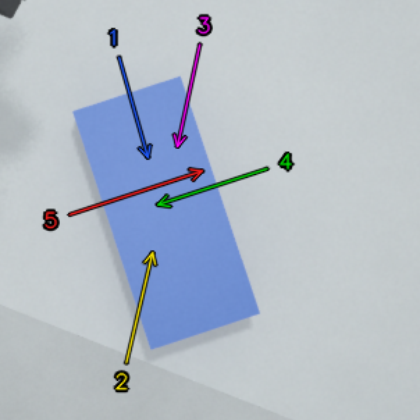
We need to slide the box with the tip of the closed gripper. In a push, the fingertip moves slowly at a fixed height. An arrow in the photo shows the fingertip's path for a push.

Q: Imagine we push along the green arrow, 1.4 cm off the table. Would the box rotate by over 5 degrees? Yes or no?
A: Yes
